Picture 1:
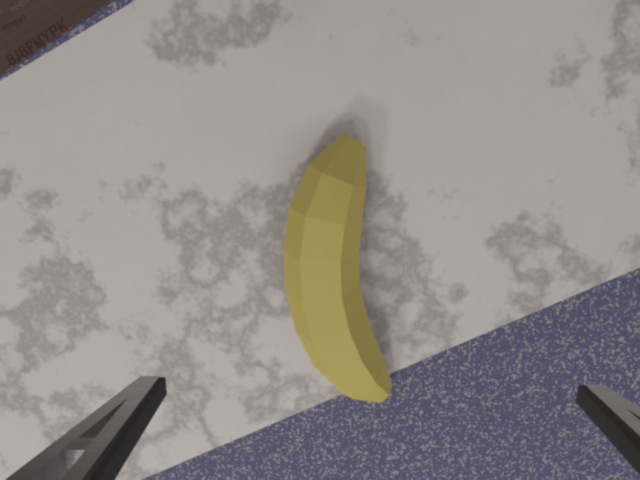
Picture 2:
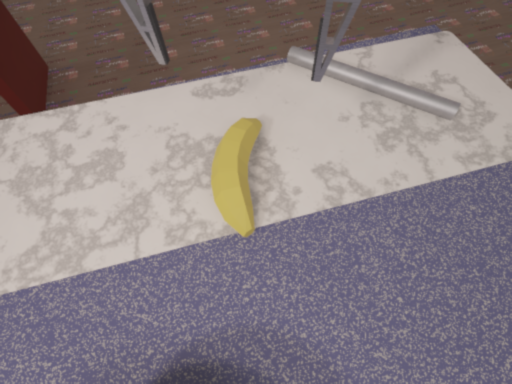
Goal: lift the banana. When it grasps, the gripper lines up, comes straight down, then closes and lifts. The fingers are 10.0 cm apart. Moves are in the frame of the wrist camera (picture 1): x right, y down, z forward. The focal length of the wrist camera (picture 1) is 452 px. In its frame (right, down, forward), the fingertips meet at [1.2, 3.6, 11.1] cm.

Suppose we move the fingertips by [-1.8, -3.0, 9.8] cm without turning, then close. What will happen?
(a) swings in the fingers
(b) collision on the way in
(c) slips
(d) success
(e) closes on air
d

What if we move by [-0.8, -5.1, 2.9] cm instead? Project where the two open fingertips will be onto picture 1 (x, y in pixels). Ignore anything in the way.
[172, 192] and [496, 195]
